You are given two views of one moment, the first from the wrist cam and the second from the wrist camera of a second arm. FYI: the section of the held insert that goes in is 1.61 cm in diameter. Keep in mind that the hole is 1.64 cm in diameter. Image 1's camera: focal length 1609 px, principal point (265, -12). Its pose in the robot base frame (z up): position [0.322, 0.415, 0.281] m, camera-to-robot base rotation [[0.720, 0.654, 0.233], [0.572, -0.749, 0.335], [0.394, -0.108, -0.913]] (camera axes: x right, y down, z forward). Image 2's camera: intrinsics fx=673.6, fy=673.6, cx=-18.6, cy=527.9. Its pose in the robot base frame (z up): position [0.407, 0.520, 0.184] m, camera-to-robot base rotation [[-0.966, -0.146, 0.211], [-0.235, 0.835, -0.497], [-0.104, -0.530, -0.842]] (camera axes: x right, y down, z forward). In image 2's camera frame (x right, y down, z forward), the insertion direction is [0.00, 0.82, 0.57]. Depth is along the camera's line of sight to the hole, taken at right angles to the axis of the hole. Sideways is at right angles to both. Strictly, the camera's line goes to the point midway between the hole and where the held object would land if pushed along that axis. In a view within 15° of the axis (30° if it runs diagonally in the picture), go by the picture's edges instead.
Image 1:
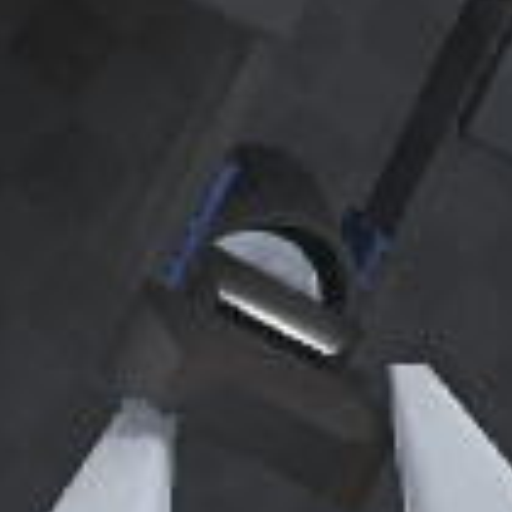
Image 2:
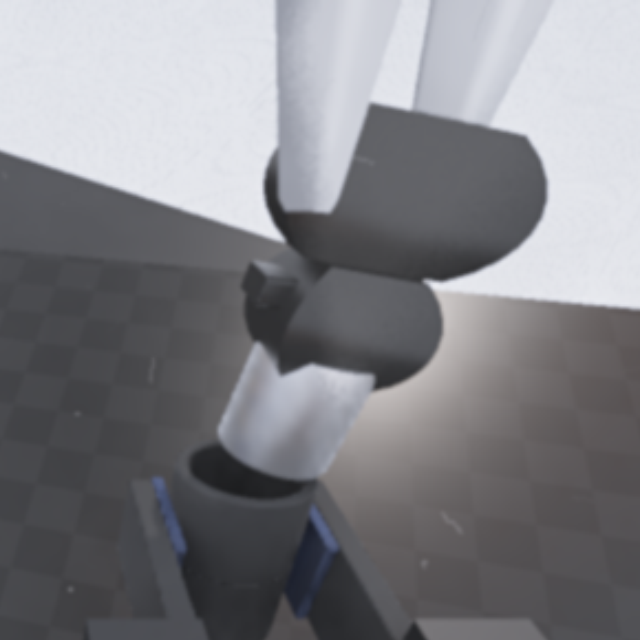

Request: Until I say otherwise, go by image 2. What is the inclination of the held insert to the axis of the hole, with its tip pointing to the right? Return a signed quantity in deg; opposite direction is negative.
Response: -9.9
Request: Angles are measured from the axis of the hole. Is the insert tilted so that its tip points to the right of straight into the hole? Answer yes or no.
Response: no
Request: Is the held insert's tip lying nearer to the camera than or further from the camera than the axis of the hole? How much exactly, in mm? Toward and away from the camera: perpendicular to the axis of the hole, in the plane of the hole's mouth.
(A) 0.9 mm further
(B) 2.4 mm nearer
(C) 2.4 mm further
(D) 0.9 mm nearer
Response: C
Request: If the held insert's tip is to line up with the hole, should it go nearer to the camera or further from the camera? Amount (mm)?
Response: 2.4 mm nearer
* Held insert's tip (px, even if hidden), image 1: (252, 296)
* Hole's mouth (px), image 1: (278, 292)
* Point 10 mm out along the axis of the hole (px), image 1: (290, 326)
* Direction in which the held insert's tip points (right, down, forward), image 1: [-0.01, -0.08, 1.00]
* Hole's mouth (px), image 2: (245, 468)
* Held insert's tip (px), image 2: (270, 450)
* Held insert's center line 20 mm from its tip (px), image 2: (336, 318)
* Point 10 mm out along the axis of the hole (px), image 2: (261, 405)
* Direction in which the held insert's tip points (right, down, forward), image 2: [-0.17, 0.78, 0.60]
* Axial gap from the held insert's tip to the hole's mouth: 2.5 mm
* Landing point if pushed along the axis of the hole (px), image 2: (266, 465)
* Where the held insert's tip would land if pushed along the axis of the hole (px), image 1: (249, 288)
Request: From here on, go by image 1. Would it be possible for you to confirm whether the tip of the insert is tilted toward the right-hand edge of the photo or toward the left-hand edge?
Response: It is tilted toward the right-hand edge.
